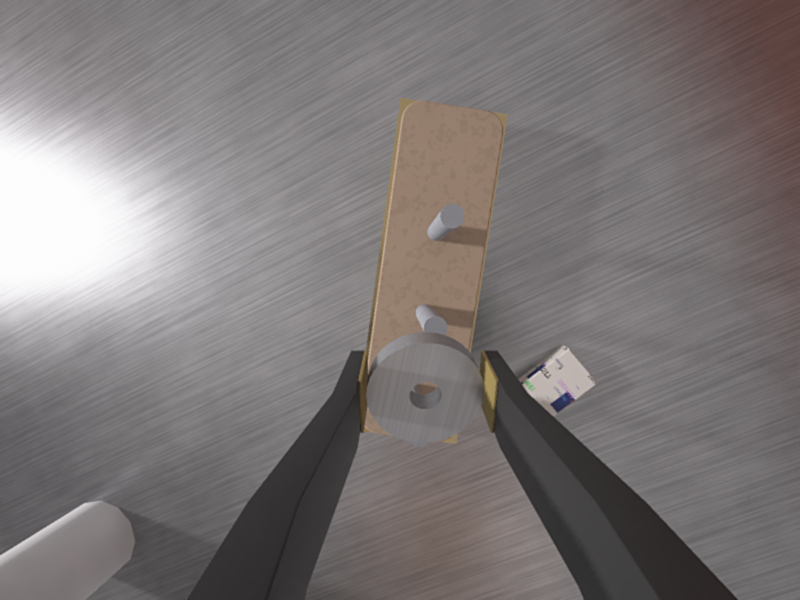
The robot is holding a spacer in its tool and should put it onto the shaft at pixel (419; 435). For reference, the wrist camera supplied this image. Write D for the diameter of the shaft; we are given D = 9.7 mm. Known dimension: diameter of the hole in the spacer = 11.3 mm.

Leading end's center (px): (423, 381)
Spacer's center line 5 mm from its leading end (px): (424, 389)
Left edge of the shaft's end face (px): (408, 437)
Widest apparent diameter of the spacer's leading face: 111 px
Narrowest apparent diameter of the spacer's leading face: 94 px
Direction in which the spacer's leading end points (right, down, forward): [-0.03, -0.36, 0.93]
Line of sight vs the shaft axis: 24°
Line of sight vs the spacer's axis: 34°
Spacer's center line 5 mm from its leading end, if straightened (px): (424, 385)
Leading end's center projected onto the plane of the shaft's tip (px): (420, 372)

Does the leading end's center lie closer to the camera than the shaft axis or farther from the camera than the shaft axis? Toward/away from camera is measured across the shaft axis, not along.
Closer

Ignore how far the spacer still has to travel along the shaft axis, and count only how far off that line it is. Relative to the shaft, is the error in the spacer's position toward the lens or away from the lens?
Toward the lens

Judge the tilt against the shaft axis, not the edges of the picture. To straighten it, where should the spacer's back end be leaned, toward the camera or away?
It should be leaned toward the camera.
